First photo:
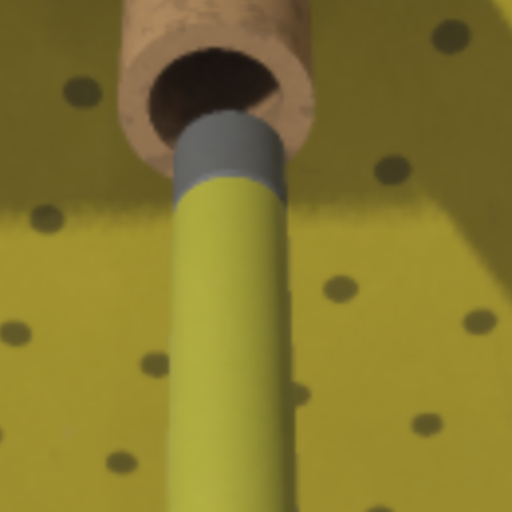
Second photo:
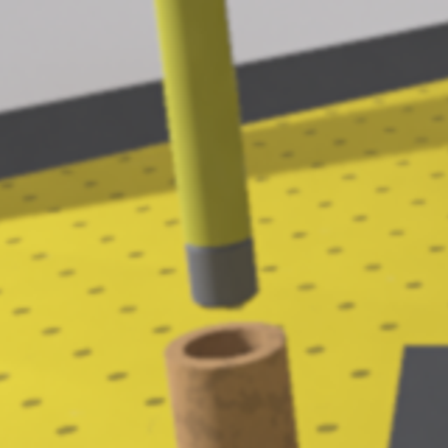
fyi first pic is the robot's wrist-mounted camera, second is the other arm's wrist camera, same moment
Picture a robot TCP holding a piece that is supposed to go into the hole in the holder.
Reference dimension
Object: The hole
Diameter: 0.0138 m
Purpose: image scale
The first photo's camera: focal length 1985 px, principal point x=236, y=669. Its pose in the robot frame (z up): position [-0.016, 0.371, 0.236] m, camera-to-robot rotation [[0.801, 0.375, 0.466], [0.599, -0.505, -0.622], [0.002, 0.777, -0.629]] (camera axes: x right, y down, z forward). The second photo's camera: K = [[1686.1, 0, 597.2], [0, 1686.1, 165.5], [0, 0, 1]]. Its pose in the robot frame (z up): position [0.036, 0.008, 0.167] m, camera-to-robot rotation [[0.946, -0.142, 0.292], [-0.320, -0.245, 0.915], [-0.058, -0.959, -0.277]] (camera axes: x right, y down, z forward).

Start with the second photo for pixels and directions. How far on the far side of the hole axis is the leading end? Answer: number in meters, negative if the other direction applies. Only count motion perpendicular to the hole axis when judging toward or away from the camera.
0.001

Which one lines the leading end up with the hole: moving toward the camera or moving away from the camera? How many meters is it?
0.001 m toward

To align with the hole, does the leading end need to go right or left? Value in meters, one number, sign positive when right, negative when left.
-0.001
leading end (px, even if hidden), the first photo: x=229, y=151
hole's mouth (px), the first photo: x=216, y=107
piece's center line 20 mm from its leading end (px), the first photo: x=230, y=285
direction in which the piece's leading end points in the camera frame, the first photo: [-0.01, -0.78, 0.63]
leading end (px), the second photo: x=226, y=299
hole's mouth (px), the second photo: x=225, y=343
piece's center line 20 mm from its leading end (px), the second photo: x=212, y=183
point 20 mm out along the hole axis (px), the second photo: x=210, y=228
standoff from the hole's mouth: 0.007 m
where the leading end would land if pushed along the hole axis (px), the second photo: x=231, y=341
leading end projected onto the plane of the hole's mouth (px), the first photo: x=229, y=107
